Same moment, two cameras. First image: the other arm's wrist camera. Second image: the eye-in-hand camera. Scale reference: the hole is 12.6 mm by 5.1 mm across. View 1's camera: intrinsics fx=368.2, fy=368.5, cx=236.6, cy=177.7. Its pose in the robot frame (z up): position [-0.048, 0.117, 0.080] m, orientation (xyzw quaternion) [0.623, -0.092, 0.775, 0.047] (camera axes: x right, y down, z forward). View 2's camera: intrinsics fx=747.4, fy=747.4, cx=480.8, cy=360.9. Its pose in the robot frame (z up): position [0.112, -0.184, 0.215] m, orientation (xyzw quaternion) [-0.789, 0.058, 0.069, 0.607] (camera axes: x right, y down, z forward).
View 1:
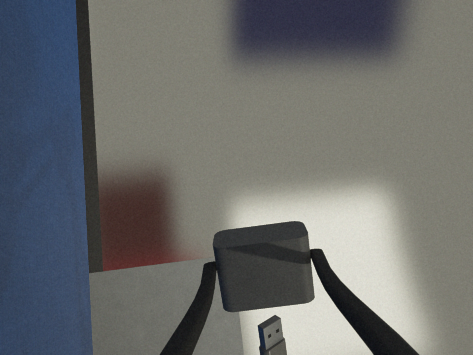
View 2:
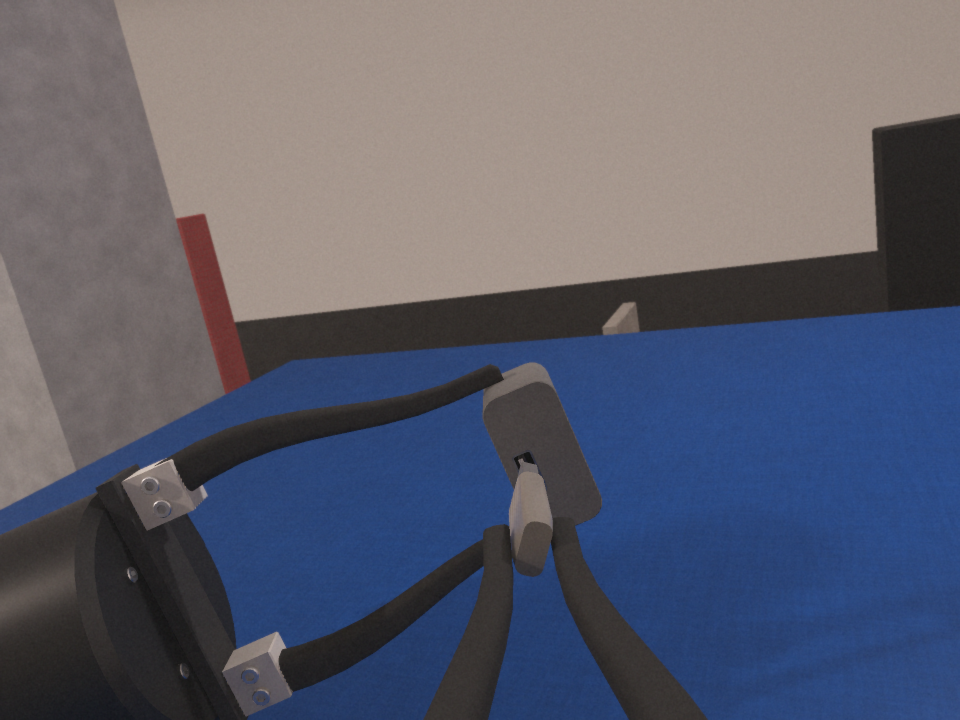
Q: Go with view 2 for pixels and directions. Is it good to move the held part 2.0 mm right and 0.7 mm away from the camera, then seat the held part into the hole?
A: No. Twist the held part 37 deg counterclockwise, as seen from its back end. Then make that move, and push it straight in.
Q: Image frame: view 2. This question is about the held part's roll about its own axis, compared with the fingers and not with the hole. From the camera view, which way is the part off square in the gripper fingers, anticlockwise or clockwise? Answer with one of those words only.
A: clockwise
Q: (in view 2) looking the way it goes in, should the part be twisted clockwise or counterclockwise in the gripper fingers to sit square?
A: counterclockwise
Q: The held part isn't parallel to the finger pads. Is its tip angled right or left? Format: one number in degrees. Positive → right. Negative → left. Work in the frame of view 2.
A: 0
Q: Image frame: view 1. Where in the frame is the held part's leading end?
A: (269,321)
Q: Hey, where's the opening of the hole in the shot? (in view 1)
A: (264,301)
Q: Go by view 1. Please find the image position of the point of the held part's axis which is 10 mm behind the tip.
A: (271,338)
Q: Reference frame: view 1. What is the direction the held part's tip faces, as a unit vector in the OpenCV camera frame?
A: [-0.14, -0.97, -0.22]
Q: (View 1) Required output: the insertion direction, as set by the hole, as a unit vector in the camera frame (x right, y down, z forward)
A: [-0.14, -0.97, -0.22]
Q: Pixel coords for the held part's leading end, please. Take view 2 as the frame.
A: (524,482)
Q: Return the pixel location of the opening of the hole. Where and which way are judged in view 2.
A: (529,473)
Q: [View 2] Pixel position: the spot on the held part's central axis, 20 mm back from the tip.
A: (527,507)
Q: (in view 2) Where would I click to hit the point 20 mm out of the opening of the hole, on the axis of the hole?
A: (533,496)
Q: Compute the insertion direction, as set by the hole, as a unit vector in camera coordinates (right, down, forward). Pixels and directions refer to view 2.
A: [0.01, -0.16, 0.99]
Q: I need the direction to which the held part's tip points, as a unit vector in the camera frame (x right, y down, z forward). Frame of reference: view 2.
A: [0.01, -0.16, 0.99]
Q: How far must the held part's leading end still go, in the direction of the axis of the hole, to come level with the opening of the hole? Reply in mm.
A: 10.1 mm
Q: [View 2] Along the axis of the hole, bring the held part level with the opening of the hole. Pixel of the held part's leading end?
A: (522,472)
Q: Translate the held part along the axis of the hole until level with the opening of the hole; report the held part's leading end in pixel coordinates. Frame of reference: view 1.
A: (266,303)
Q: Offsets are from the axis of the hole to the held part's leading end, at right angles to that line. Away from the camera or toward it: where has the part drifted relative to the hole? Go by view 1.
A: Toward it
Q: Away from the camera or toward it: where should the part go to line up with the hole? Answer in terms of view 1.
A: Away from it
